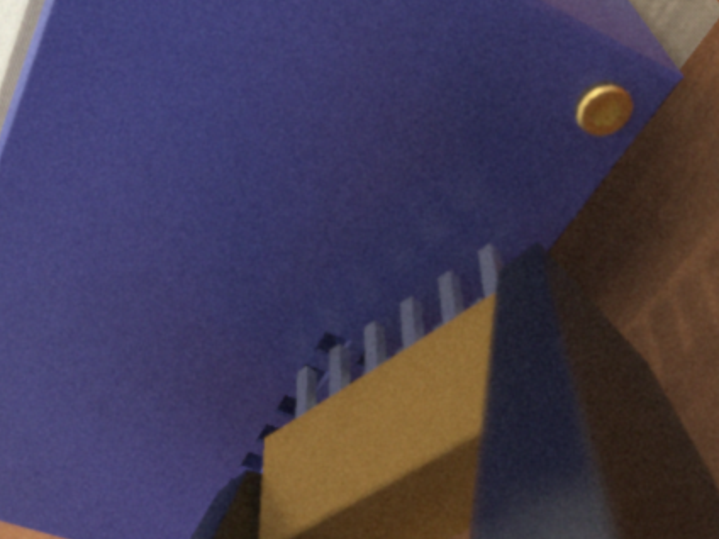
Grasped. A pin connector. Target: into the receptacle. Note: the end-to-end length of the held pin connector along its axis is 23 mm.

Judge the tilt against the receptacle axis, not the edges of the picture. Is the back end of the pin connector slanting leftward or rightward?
It slants leftward.

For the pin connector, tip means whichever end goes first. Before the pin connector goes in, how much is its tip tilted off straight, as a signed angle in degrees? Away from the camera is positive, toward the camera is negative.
-7°

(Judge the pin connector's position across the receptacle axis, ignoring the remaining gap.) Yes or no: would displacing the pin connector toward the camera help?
No

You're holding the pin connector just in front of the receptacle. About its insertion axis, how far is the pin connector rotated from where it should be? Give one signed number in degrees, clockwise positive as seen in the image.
+18°

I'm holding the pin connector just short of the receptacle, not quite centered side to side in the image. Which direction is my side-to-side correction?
Leftward.

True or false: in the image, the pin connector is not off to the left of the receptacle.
True

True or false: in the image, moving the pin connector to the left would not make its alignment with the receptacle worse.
True
